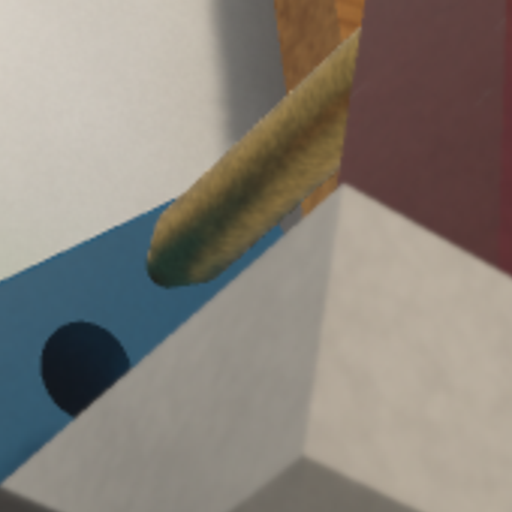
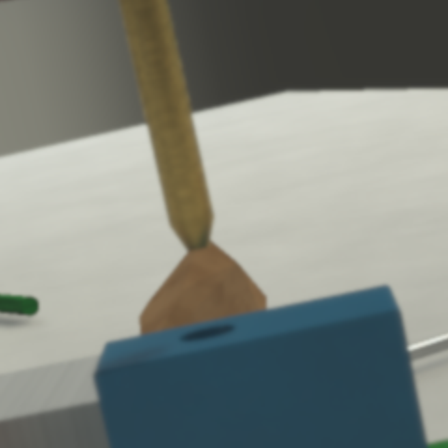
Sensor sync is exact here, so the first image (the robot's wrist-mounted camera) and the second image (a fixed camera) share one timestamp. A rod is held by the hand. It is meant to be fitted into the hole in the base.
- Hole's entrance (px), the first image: (87, 370)
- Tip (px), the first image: (164, 268)
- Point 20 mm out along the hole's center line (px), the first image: (229, 242)
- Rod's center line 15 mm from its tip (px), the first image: (276, 165)
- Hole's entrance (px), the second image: (207, 333)
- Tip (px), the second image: (197, 247)
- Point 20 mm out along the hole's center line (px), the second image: (175, 192)
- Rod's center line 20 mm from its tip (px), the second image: (166, 105)
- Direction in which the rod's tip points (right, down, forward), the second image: [0.19, 0.96, 0.22]
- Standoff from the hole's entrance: 11.7 mm
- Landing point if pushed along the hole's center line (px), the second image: (215, 328)
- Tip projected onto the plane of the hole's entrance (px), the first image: (85, 340)
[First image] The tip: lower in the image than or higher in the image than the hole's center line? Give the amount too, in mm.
1.8 mm higher
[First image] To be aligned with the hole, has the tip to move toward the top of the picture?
No
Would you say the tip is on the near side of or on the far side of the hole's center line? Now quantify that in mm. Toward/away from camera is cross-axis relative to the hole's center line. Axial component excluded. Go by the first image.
1.5 mm to the far side
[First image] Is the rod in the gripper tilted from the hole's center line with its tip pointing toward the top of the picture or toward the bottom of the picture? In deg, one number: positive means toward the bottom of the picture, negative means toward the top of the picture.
0
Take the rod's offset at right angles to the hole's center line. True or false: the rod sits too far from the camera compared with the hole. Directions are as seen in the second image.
True
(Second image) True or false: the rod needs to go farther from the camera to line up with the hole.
False
